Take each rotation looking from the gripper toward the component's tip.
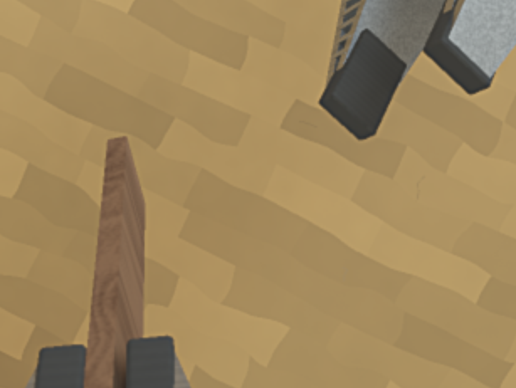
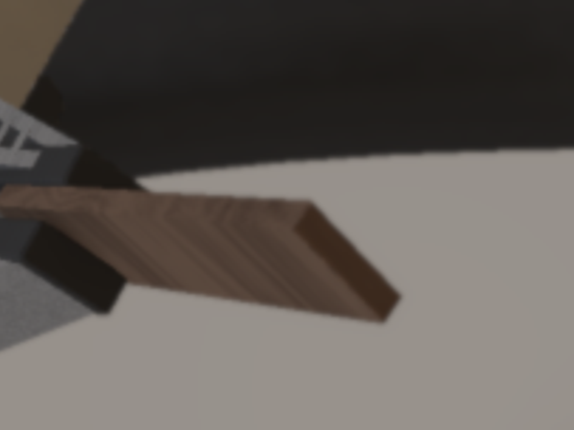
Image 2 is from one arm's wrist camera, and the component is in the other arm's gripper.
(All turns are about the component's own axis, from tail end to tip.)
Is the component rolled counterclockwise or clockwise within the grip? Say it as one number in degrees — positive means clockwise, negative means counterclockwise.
-7
